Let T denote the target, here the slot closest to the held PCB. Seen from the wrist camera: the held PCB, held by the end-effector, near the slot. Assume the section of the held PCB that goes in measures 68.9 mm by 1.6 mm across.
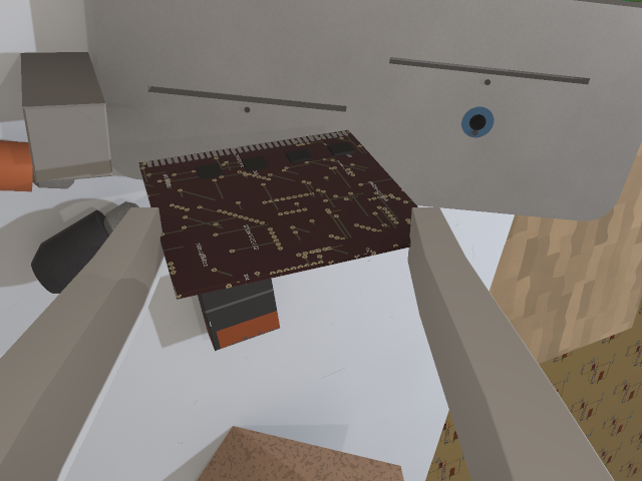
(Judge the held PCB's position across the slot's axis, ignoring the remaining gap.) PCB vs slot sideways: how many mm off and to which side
5.0 mm, right
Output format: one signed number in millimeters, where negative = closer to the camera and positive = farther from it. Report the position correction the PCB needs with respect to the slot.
-6.4
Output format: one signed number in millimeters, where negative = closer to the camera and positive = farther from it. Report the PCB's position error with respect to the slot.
6.4
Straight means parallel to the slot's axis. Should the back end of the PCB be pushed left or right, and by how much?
Left, 21.6°
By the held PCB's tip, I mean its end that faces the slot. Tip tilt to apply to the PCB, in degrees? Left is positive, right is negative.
-21.6°
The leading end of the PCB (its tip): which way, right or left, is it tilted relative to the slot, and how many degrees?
Left, 21.6°
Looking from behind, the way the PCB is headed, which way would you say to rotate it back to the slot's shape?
Clockwise.
